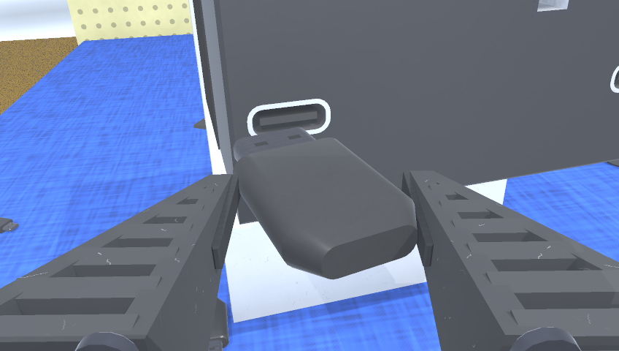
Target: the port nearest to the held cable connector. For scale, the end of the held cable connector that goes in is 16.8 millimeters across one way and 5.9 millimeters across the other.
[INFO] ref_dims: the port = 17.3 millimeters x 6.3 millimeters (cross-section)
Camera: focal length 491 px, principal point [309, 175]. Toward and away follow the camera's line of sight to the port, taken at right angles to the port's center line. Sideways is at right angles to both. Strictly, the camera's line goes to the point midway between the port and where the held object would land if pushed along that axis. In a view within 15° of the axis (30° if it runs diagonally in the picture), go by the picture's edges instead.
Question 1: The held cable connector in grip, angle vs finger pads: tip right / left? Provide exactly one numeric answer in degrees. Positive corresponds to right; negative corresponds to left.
-25

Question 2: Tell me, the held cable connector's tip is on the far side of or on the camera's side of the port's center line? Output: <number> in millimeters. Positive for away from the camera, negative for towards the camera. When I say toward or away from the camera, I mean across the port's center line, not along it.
0.1

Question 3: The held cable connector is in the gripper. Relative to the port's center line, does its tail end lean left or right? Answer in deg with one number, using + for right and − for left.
8

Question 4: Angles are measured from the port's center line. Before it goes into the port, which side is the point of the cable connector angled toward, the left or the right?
It's angled toward the left.

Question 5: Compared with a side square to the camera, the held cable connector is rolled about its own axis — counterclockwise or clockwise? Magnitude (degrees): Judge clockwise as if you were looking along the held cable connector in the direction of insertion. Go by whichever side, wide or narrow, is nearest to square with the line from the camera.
clockwise, 35 degrees
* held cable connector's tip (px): [270, 144]
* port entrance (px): [289, 119]
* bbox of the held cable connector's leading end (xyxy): [233, 126, 305, 162]
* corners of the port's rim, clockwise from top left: [251, 111], [325, 102], [326, 127], [253, 137]
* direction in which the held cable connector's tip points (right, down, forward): [-0.41, -0.42, 0.81]
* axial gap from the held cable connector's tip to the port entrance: 6.0 mm
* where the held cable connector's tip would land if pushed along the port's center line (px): [265, 133]
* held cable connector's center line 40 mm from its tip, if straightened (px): [321, 249]
